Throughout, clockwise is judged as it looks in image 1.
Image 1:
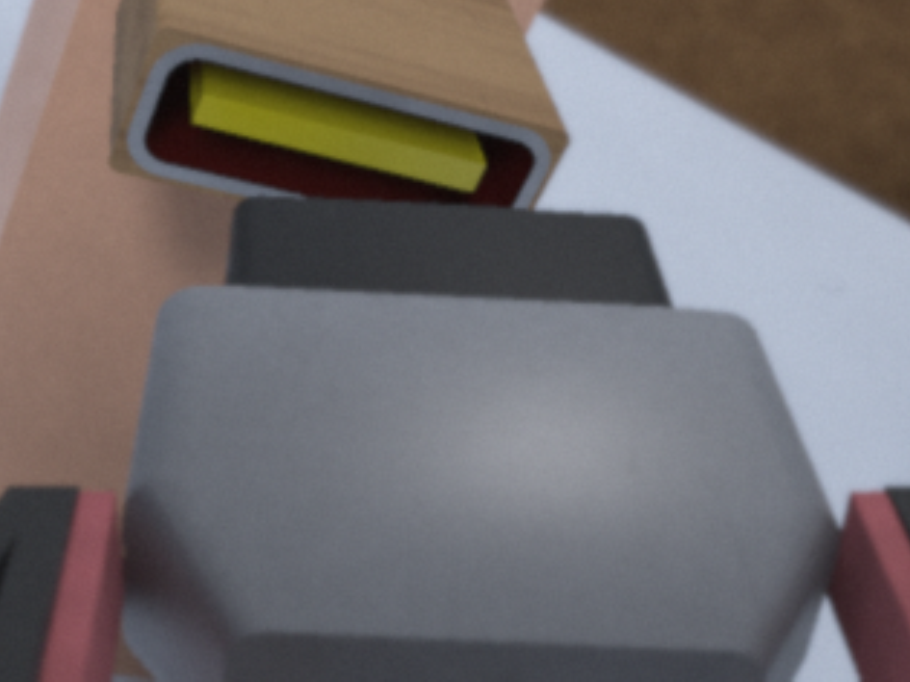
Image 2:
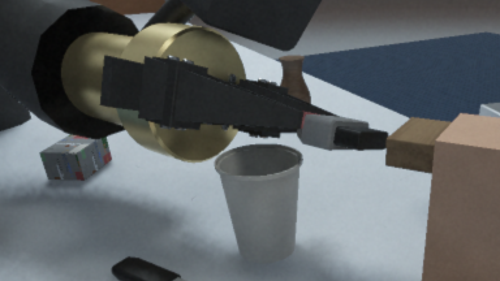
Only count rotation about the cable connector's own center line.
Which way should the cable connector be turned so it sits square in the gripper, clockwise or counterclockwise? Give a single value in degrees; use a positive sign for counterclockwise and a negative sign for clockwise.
3
